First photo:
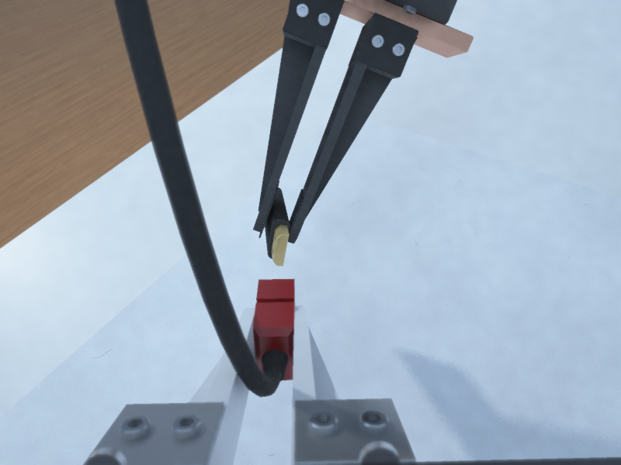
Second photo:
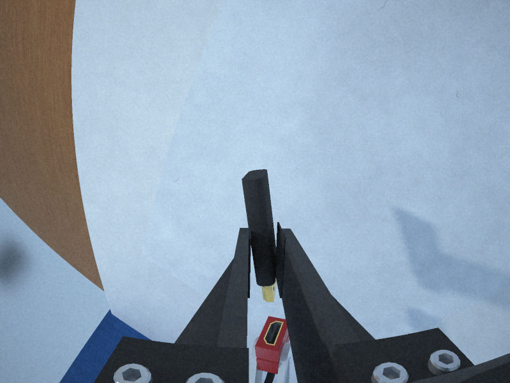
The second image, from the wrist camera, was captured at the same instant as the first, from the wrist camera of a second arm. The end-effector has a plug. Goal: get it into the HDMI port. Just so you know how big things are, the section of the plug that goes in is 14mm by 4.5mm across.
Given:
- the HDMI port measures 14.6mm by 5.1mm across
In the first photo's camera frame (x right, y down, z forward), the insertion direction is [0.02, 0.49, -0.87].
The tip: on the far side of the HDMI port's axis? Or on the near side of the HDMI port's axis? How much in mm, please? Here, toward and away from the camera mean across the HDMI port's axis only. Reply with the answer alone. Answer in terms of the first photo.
2.0 mm to the near side

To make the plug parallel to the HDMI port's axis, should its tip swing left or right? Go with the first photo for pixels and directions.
left

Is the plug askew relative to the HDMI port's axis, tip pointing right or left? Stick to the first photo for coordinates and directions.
right

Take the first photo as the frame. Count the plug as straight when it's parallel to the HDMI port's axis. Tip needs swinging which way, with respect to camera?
Away from the camera.

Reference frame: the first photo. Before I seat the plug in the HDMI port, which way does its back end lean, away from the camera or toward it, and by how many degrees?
Away from the camera, by 7 degrees.

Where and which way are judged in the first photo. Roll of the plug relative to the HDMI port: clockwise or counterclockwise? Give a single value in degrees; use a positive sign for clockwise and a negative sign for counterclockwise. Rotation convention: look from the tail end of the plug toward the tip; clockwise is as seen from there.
-11

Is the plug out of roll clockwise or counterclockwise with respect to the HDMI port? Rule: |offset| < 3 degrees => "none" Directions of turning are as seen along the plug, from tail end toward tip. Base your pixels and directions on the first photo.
counterclockwise
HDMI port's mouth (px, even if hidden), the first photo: (277, 303)
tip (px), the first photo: (280, 250)
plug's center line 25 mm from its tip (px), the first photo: (276, 224)
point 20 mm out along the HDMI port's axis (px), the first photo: (279, 268)
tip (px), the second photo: (270, 292)
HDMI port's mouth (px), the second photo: (273, 332)
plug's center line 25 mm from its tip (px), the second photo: (263, 239)
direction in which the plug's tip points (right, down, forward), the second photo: [0.13, 0.96, 0.24]
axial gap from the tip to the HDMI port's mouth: 29.1 mm
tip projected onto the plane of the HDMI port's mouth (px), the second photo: (271, 335)
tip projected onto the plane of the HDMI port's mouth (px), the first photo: (277, 298)

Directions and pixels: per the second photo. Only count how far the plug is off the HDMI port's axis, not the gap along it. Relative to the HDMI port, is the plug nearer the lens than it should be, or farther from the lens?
Nearer
